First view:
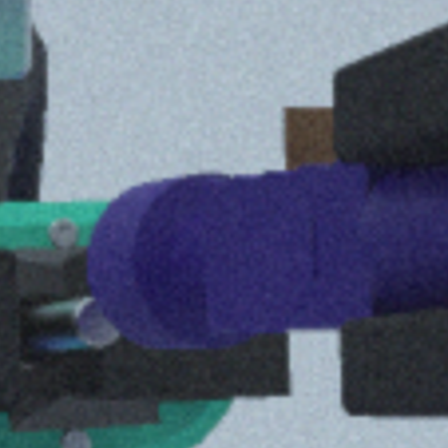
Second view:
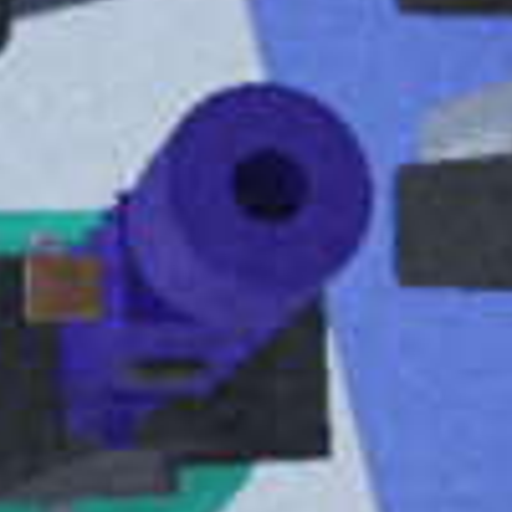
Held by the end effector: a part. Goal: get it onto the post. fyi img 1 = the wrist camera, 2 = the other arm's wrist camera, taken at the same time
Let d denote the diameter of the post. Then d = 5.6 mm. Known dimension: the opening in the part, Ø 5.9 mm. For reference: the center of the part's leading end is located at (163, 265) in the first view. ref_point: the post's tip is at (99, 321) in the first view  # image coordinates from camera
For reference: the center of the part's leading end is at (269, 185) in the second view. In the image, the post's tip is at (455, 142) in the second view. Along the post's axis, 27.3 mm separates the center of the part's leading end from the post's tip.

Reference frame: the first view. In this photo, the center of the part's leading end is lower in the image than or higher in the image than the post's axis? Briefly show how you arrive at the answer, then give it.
Leading end at (163, 265), post at (99, 321)
Gap along the axis ≈ 27.3 mm
Pushed straight on, it lands at (99, 279)
Its miss has a component of 41.8 px toward the top of the picture
Scale that way ≈ 9.08 px/mm
Offset = 41.8 / 9.08 = 4.6 mm
Answer: Higher
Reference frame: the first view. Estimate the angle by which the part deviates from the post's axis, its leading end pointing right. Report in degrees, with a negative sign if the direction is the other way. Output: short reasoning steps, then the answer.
Leading end at (163, 265)
50 mm back along its center line: (432, 240)
If it were straight, that would be at (327, 228)
The difference has a component of 108.4 px right
At about 11.89 px/mm, that's 108.4 / 11.89 = 9.1 mm
Its rear end leans asin(9.1 / 50) = 10° that way, so its leading end points left
Answer: -10
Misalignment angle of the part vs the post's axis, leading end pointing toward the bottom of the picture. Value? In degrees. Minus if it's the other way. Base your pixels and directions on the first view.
-1
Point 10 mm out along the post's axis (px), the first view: (120, 317)
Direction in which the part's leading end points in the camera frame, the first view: [-0.51, -0.02, 0.86]
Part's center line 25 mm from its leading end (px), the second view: (190, 269)
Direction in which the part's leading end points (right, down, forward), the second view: [0.30, -0.25, -0.92]
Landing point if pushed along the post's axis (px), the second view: (390, 145)
